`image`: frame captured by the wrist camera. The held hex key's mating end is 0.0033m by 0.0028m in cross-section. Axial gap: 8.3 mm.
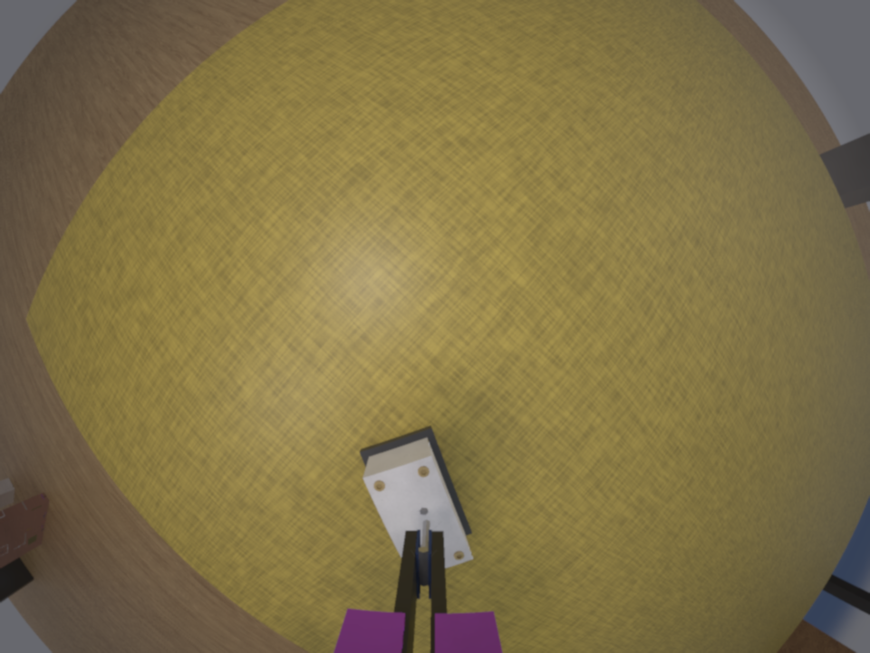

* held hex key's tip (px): (426, 522)
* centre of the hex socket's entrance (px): (423, 511)
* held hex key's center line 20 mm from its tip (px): (425, 549)
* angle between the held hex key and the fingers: 0 degrees
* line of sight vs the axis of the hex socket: 29 degrees
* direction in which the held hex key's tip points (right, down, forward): [0.00, 0.00, 1.00]
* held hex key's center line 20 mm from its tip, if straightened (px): (429, 548)
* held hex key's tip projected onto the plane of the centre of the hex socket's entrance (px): (425, 513)
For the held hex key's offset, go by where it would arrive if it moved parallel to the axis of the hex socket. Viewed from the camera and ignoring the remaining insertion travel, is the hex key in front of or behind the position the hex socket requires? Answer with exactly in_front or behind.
behind
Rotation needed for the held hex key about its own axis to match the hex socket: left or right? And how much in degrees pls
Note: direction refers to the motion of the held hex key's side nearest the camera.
Hard to tell from this view: somewhere between 43 degrees left and 5 degrees left. A closer look or another angle would help.
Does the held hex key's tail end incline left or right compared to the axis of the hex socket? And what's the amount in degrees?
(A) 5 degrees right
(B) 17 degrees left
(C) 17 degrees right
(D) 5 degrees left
D
